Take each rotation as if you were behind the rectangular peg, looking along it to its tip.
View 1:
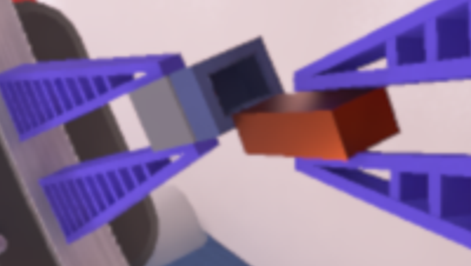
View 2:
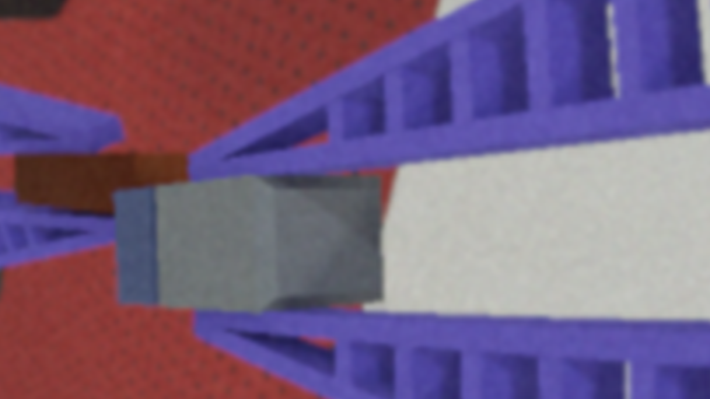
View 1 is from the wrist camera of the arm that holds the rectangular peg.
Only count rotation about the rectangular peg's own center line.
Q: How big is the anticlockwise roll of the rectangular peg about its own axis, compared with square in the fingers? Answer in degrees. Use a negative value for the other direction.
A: 20
